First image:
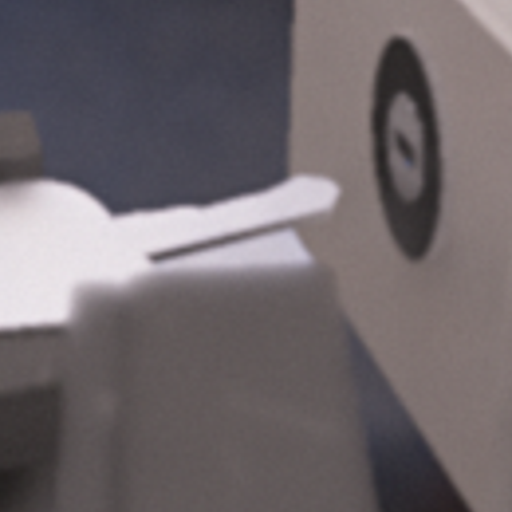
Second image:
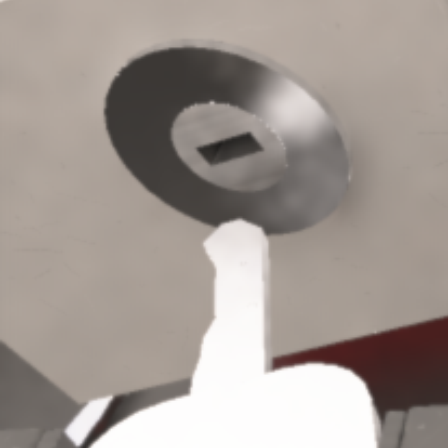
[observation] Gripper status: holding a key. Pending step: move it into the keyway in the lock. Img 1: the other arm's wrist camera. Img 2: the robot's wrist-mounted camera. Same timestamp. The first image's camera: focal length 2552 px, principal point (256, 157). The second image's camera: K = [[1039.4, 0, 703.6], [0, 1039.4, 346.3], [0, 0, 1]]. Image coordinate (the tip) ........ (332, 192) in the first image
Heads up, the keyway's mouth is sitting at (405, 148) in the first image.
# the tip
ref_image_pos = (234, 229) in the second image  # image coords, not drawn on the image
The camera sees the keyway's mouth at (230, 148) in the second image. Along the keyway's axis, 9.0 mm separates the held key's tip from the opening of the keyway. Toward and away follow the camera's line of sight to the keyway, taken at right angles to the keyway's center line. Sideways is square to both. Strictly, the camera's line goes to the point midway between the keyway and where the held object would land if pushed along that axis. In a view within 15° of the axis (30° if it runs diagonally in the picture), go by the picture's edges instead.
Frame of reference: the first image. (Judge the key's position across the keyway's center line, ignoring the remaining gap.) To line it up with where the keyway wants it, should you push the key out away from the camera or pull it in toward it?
Pull in
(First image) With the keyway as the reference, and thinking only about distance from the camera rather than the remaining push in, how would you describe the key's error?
Further from the camera than the target
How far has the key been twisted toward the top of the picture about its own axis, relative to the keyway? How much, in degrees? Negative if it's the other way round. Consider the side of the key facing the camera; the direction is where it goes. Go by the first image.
-13
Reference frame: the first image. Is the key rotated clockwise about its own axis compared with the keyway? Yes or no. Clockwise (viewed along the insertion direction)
yes
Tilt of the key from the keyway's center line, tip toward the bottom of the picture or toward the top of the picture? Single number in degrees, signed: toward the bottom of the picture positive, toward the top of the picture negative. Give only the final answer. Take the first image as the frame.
-7
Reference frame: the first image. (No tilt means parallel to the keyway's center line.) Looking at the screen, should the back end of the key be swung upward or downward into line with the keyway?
upward
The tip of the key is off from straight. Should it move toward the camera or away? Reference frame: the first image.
toward
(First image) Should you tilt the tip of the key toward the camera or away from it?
toward
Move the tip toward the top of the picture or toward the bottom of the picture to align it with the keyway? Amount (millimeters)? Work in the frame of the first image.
5 mm up
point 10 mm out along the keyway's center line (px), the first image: (325, 155)
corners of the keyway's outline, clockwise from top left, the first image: (396, 125), (415, 150), (414, 172), (394, 147)
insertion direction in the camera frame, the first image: [0.97, -0.08, 0.25]
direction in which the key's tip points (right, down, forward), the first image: [0.83, -0.20, 0.53]
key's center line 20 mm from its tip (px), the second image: (232, 335)
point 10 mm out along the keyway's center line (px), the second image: (203, 203)
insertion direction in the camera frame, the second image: [0.00, -0.74, 0.67]
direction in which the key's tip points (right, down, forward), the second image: [-0.31, -0.63, 0.71]
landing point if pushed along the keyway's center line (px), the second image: (256, 179)
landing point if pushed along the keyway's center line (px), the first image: (403, 186)
